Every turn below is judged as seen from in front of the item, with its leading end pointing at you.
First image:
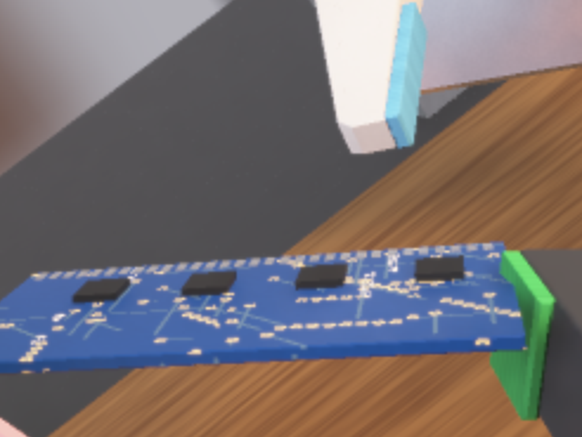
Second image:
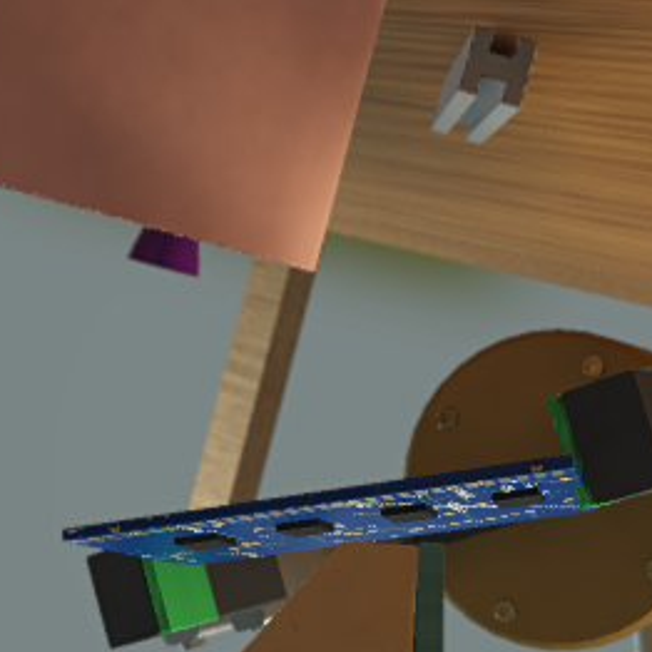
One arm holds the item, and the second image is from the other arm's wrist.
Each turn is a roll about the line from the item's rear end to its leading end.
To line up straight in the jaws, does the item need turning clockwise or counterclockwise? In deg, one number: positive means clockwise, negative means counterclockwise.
-7

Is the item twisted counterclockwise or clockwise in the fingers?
clockwise
